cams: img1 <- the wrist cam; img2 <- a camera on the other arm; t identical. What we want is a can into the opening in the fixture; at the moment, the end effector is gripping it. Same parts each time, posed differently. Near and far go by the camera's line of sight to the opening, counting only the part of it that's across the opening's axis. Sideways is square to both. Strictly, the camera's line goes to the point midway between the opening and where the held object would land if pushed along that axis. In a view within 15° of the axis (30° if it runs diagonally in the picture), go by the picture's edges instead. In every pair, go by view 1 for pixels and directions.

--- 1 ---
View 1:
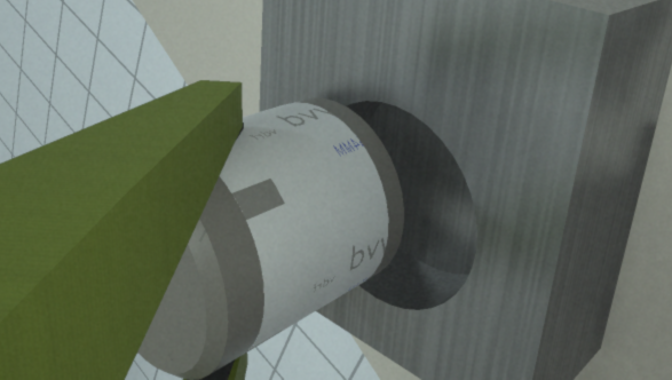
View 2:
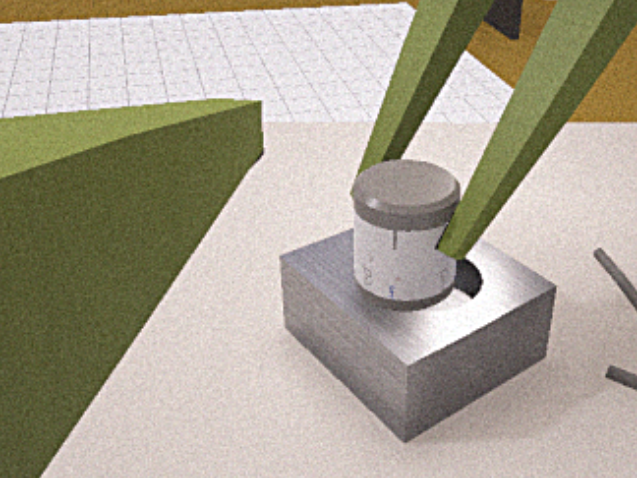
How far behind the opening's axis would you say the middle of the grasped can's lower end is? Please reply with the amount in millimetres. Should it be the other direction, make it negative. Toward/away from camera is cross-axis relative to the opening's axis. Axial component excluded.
8

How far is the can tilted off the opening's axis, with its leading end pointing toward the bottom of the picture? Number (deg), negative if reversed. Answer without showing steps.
0

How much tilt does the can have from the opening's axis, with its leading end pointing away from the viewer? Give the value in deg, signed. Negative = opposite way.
-1

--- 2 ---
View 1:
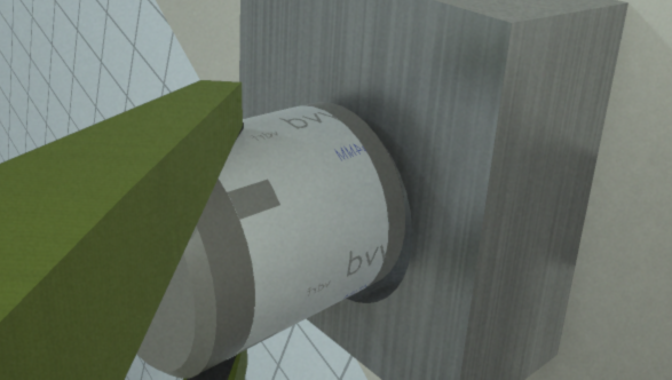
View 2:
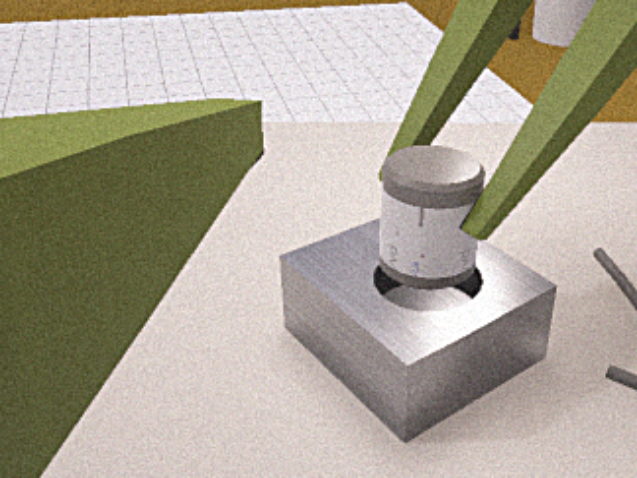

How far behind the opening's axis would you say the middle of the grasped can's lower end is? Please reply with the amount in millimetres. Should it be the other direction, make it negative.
-5

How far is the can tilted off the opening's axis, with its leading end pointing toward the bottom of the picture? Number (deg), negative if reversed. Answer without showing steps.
-1

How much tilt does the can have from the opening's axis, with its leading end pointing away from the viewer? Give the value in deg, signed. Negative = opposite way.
2
